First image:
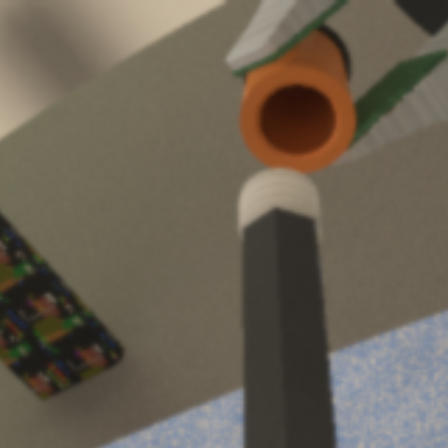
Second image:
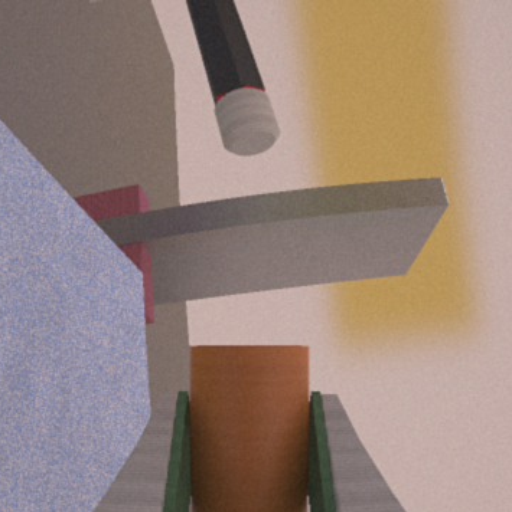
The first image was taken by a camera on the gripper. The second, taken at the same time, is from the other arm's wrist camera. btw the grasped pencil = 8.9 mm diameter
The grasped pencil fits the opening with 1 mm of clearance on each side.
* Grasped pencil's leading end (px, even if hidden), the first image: [279, 195]
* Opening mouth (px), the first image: [297, 121]
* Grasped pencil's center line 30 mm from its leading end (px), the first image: [288, 376]
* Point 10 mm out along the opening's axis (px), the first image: [298, 140]
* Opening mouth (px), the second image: [249, 346]
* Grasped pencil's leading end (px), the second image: [253, 144]
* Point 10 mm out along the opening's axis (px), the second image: [249, 273]
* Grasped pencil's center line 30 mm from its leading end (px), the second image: [213, 14]
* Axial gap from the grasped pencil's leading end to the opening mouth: 30.6 mm
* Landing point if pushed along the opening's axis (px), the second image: [253, 346]
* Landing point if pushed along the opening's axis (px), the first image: [281, 126]
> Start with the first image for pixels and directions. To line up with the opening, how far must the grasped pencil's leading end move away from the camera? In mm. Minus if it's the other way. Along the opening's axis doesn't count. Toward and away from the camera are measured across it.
-0.9
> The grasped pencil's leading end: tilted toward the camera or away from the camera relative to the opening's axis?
Toward
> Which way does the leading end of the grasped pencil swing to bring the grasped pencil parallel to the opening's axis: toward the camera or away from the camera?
Away
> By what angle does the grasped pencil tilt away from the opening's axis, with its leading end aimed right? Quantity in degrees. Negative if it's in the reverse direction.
-2
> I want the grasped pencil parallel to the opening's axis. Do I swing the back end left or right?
Left
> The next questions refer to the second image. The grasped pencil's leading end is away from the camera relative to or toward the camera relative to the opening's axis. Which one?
Away
